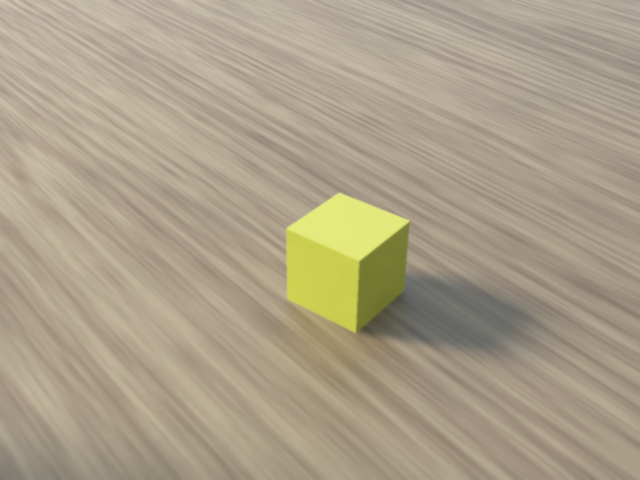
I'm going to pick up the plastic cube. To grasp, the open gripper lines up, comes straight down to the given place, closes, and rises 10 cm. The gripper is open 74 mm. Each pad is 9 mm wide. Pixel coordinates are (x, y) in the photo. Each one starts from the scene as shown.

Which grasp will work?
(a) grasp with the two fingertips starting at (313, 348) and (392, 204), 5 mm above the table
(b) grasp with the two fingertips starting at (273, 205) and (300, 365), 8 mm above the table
(a)
